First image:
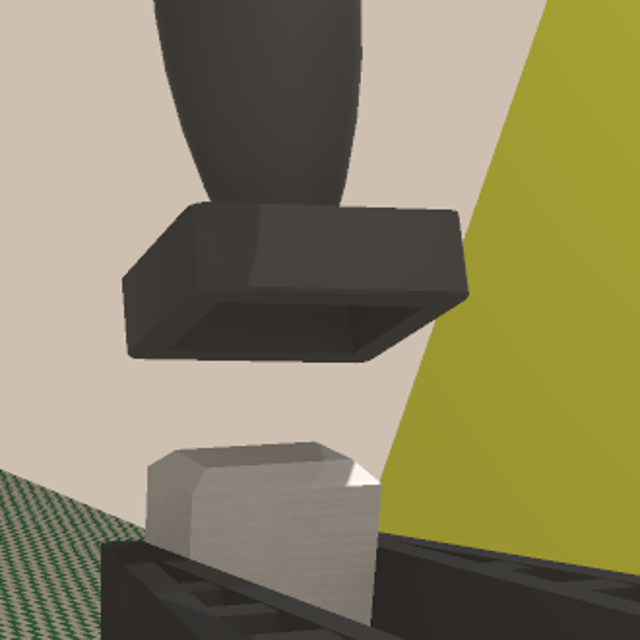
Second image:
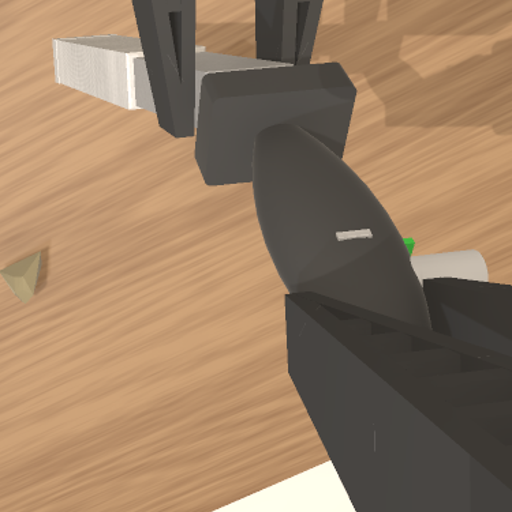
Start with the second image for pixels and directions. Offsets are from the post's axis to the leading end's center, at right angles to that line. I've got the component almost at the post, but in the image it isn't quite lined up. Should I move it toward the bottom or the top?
top
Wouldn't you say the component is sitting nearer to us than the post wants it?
Yes
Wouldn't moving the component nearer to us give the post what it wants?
No
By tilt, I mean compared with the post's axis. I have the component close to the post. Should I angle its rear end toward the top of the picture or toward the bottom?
Top
